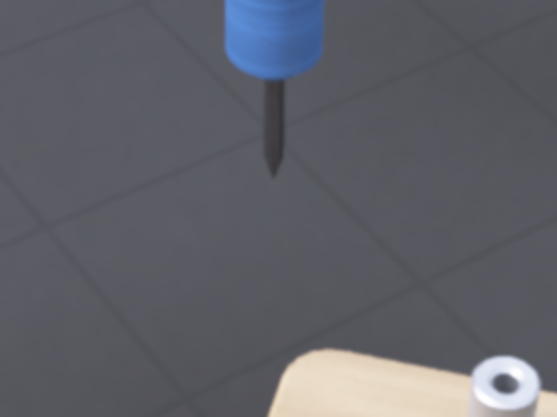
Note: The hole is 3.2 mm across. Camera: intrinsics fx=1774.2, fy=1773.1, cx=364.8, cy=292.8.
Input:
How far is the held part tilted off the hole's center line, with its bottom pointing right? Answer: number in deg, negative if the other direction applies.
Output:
0
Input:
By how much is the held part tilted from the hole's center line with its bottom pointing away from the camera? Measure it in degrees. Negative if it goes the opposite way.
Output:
0
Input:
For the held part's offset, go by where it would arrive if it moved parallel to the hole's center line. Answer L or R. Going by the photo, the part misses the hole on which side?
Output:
L
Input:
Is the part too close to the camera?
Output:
No.
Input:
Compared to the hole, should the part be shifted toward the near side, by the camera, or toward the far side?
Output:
Toward the near side, 25.9 mm.
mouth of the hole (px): (506, 380)
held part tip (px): (273, 177)
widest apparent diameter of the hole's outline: 28 px
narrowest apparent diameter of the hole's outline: 21 px
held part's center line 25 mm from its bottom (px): (274, 11)
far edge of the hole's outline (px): (506, 369)
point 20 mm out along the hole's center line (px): (525, 254)
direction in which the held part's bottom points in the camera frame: [-0.04, 0.69, 0.72]
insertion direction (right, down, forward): [-0.04, 0.69, 0.72]
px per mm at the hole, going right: 8.9
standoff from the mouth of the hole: 4.6 mm
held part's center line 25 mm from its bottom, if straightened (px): (274, 11)
